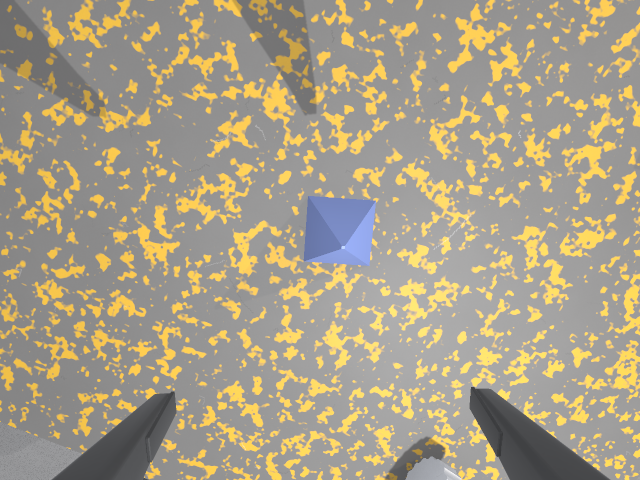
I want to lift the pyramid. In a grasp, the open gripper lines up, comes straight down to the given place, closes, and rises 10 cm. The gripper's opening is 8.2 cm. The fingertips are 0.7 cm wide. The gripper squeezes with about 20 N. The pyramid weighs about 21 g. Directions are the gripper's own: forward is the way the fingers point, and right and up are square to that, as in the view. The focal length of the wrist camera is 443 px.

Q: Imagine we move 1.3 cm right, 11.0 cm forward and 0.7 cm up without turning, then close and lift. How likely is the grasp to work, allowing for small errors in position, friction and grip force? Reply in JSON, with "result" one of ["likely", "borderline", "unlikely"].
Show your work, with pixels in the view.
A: Open fingertips: (264, 265) and (422, 263)
Their height above the table: 4.3 cm
Way in: clear.
Between the pads: nothing. They close 1.1 cm short of it.
Answer: {"result": "unlikely"}

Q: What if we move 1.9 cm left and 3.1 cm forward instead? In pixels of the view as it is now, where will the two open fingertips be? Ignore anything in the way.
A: (149, 350) and (386, 346)

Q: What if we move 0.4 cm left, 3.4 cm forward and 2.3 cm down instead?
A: (199, 401) and (423, 398)

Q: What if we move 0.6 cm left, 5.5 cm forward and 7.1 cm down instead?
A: (215, 472) and (403, 469)

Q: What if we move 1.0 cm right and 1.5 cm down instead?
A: (214, 448) and (499, 444)

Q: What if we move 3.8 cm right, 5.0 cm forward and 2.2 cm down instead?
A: (314, 375) and (518, 372)

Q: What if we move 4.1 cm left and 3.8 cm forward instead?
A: (92, 342) and (320, 339)

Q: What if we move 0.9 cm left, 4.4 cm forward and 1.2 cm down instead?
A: (191, 362) and (406, 358)
